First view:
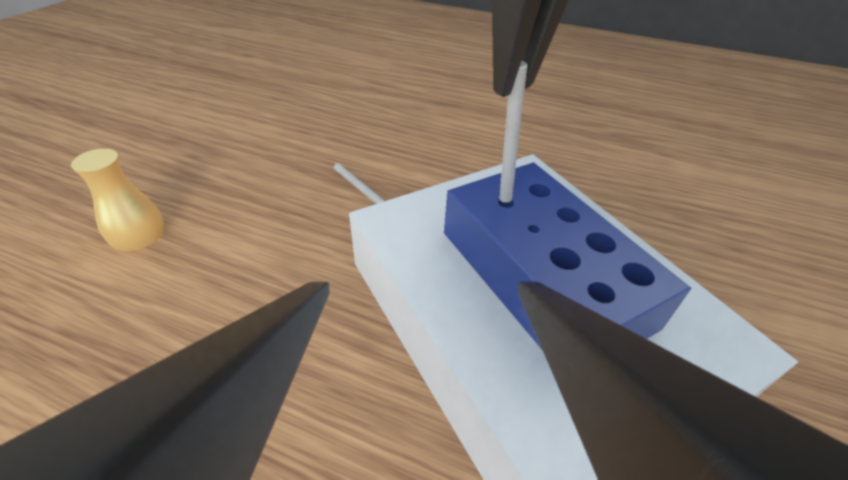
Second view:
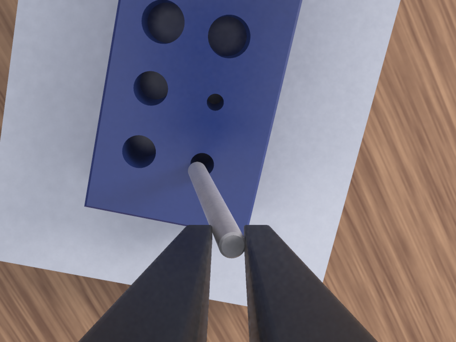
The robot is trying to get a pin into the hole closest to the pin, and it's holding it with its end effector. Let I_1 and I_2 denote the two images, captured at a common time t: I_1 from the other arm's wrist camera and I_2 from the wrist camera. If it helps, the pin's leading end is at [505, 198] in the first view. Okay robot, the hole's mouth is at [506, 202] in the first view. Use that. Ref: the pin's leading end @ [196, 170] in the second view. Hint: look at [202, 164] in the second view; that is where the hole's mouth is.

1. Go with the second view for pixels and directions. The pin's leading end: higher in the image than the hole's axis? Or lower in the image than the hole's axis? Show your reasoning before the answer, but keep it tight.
Tip at [196, 170], hole at [202, 164]
Gap along the axis ≈ 0.5 mm
Pushed straight in, it lands at [196, 170]
Its miss has a component of 5.4 px toward the bottom of the picture
Scale that way ≈ 3.14 px/mm
Offset = 5.4 / 3.14 = 1.7 mm
=> Lower

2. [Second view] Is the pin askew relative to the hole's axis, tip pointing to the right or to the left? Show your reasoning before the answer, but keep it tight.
Tip at [196, 170]
50 mm back along its center line: [221, 222]
If it were straight, that would be at [192, 222]
The difference has a component of 28.9 px to the right
At about 4.46 px/mm, that's 28.9 / 4.46 = 6.5 mm
Its back end leans asin(6.5 / 50) = 7° that way, so its tip points to the left
=> Left

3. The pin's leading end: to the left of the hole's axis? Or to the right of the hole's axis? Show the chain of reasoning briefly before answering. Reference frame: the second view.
Tip at [196, 170], hole at [202, 164]
Gap along the axis ≈ 0.5 mm
Pushed straight in, it lands at [196, 170]
Its miss has a component of 5.2 px to the left
Scale that way ≈ 3.23 px/mm
Offset = 5.2 / 3.23 = 1.6 mm
=> Left
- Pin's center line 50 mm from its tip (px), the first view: [515, 101]
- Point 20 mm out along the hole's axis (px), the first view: [513, 166]
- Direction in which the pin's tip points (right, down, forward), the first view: [0.07, 0.65, 0.75]
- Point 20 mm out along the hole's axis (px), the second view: [201, 180]
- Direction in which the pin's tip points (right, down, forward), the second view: [-0.16, -0.23, 0.96]
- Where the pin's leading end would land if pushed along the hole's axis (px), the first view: [505, 199]

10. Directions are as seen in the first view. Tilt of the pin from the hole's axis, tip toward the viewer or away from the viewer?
Away

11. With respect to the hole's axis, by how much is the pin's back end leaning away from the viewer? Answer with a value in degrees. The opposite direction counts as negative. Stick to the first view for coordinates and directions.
-6
